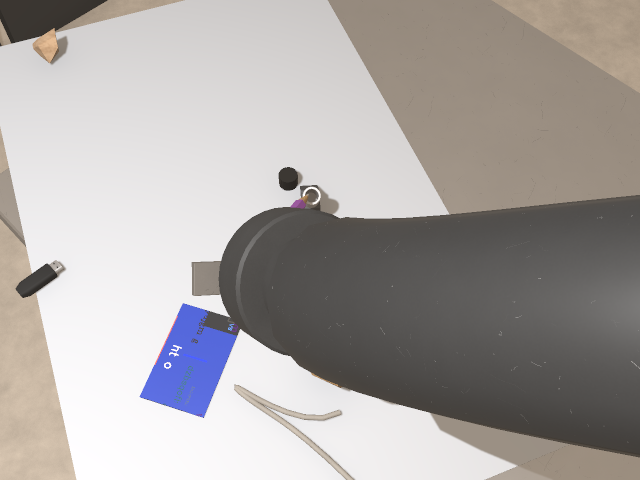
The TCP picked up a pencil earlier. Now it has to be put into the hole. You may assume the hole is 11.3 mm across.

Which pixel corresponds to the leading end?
(308, 194)
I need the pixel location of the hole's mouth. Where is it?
(311, 195)
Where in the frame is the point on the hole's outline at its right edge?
(318, 195)
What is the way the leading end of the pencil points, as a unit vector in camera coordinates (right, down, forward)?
[0.26, -0.39, 0.88]
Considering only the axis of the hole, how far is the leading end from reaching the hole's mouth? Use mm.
Can't tell exactly from nearly end-on: about 0 to 46 mm. A look from the side would help.
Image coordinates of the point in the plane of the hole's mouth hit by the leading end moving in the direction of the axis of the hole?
(308, 194)
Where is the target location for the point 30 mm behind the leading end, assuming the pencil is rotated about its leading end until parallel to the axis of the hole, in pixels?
(309, 190)
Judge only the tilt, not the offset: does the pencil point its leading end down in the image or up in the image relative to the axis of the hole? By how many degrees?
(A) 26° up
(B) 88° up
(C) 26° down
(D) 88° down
A
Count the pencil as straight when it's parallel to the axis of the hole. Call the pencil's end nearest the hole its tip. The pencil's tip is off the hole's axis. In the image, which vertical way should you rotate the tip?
Down
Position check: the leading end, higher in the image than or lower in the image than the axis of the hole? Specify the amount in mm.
higher, 1.0 mm
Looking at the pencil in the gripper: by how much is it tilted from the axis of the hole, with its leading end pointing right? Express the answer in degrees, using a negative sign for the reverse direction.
17
